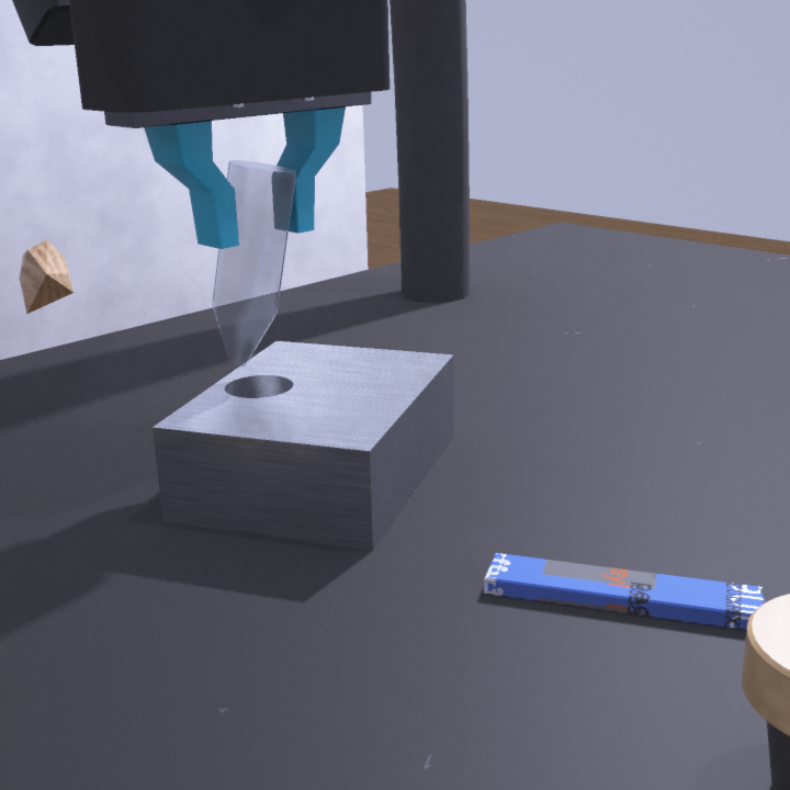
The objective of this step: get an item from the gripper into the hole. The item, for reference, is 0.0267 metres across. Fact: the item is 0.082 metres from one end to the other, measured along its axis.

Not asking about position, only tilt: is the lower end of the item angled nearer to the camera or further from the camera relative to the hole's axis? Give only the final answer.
Nearer
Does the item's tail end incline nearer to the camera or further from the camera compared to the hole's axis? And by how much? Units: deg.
Further, 2°
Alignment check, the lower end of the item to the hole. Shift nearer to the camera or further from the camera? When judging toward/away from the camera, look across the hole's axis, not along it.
Nearer
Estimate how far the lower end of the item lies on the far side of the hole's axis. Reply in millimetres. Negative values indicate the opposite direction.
10
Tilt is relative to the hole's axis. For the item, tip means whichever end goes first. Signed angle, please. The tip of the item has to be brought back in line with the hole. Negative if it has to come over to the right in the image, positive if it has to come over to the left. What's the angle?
-11°
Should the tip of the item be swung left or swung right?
It should be swung right.
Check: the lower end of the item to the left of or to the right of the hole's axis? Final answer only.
Left
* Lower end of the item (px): (237, 364)
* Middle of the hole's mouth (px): (259, 386)
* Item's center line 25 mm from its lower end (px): (245, 306)
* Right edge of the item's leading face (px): (245, 365)
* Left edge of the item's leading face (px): (229, 363)
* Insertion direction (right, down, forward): [0.02, 0.94, 0.34]
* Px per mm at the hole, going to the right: 2.5
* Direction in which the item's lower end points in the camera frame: [-0.16, 0.94, 0.29]
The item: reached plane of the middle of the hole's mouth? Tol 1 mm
No
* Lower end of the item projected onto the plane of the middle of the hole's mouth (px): (238, 379)
